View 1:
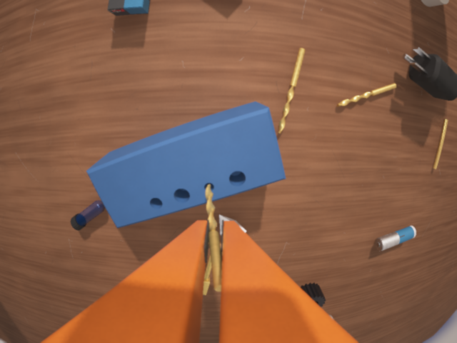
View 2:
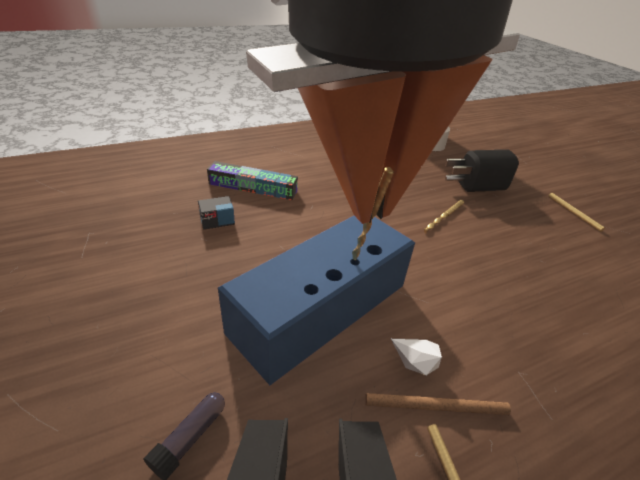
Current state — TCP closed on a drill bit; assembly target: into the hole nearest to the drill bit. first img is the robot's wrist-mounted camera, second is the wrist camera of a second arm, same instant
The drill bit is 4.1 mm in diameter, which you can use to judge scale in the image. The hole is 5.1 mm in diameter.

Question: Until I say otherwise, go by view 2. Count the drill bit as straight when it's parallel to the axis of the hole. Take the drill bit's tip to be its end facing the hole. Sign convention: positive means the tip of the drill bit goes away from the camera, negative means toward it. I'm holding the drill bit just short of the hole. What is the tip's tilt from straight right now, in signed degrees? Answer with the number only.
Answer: 7

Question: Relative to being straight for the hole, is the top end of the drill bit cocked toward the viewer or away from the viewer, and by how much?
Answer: Toward the viewer, 7°

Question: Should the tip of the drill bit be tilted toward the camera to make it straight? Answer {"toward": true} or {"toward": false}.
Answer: {"toward": true}

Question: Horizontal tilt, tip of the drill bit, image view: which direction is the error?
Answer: Left

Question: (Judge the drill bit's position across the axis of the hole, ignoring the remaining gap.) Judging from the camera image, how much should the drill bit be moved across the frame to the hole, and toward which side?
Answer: 1 mm toward the right

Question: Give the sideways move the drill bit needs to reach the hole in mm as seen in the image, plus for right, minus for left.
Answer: +1 mm

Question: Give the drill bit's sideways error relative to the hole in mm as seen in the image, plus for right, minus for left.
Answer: -1 mm

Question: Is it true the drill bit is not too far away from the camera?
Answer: No
